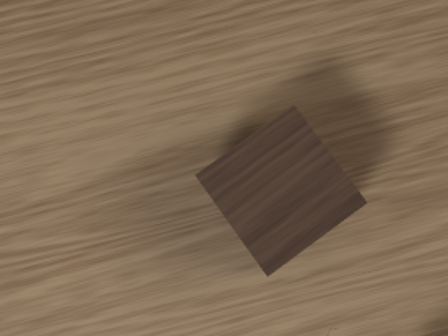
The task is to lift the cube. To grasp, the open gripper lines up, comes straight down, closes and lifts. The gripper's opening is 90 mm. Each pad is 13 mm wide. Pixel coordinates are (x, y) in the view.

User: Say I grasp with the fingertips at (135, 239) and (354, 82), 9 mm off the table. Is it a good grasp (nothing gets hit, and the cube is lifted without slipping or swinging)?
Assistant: Yes.
